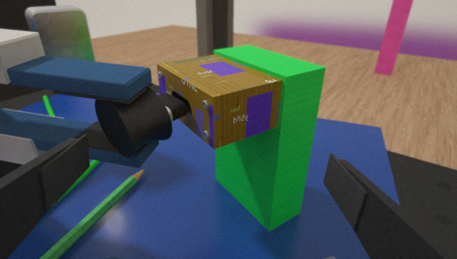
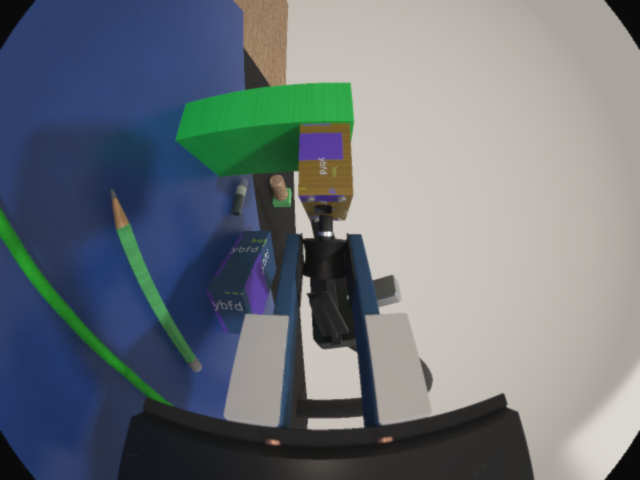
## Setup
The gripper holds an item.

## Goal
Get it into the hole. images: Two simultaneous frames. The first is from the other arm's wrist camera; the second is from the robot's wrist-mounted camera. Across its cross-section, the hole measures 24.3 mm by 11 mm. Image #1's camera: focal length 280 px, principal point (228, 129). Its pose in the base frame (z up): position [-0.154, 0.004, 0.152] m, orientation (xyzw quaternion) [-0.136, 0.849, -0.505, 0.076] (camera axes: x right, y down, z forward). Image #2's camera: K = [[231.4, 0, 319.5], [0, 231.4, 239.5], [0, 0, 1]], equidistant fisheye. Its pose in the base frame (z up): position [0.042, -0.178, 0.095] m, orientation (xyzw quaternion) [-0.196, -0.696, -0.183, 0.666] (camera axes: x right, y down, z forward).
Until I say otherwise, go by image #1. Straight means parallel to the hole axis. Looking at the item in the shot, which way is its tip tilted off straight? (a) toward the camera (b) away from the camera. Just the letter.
b

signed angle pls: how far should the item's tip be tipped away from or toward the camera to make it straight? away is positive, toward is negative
-8.3°

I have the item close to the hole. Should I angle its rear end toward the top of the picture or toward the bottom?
Top

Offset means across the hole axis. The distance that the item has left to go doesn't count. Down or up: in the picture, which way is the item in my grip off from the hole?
up

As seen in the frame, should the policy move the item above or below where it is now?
Below

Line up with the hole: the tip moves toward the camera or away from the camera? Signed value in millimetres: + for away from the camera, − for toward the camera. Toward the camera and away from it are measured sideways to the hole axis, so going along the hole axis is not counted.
1.3
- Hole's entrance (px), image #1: (181, 104)
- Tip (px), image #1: (175, 103)
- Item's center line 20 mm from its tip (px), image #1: (142, 116)
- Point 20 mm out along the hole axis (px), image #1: (145, 113)
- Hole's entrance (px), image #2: (323, 209)
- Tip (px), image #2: (326, 215)
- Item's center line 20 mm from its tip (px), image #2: (324, 248)
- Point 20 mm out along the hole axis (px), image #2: (323, 242)
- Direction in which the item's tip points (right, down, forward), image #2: [0.03, -1.00, -0.07]
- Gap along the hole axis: 3.5 mm
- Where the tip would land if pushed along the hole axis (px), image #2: (325, 210)
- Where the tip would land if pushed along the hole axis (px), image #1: (181, 102)

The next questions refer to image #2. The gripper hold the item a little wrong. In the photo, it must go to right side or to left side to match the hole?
Left side

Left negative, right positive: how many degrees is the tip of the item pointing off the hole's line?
2.3°
